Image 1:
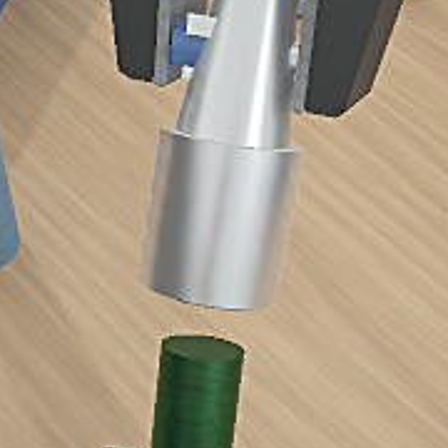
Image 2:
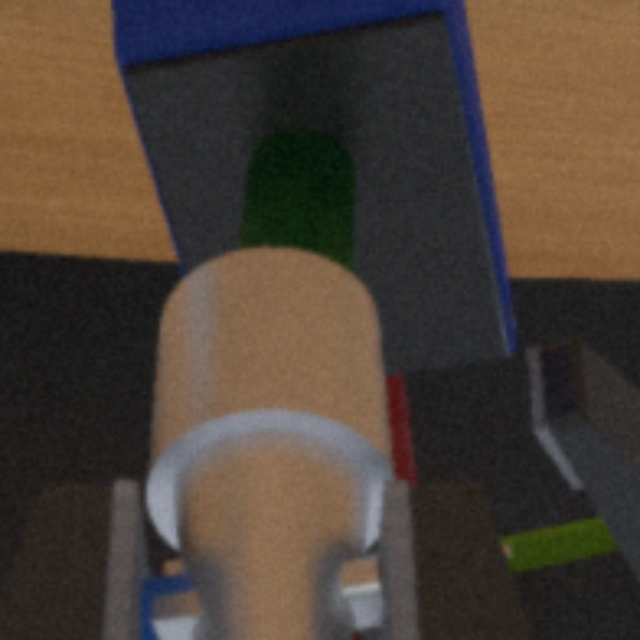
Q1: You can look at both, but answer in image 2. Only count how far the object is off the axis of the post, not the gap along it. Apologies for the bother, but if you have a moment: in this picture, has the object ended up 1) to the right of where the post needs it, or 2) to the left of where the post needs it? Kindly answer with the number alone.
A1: 2

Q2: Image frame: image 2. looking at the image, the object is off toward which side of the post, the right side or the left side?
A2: the left side

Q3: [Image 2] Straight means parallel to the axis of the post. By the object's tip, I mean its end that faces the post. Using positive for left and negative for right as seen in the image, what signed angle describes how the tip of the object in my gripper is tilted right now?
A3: 3°

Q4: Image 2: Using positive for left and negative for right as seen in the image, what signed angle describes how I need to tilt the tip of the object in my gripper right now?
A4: -3°

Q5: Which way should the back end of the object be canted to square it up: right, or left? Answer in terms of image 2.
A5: It should be canted left.

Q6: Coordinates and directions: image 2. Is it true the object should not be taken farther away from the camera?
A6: No
